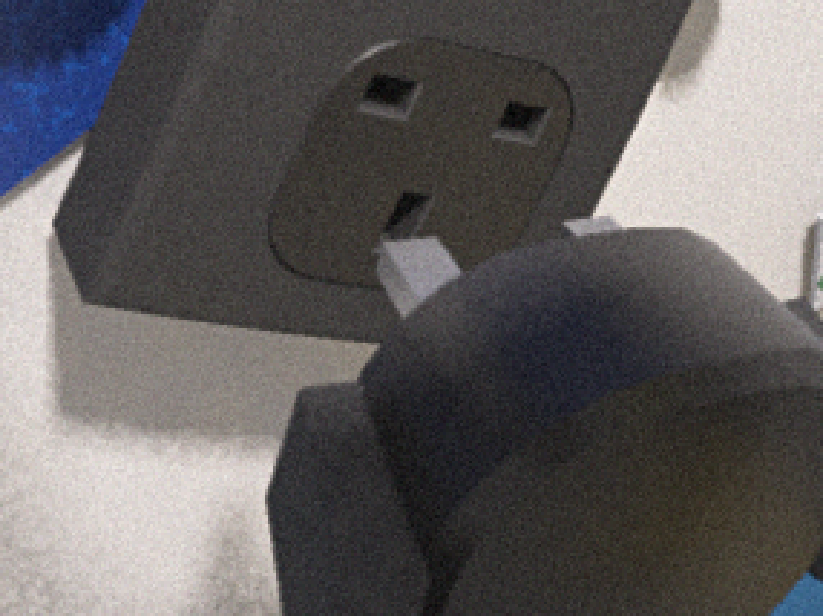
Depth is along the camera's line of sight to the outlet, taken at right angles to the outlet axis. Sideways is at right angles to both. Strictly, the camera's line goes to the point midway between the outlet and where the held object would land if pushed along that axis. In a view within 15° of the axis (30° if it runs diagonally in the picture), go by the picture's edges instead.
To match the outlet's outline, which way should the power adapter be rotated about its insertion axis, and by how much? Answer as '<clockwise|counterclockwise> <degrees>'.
clockwise 18
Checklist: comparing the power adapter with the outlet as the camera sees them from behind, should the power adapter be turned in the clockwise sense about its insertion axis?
Yes
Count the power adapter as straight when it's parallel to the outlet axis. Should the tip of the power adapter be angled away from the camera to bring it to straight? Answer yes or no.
no
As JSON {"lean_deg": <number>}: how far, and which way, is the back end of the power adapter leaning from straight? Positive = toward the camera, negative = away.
{"lean_deg": 6}
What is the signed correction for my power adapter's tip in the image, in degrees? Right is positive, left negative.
-3°
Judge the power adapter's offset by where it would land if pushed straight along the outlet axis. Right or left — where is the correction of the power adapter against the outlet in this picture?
Right
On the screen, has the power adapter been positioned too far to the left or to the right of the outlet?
It has been positioned too far to the left.
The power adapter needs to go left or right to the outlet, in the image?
Right
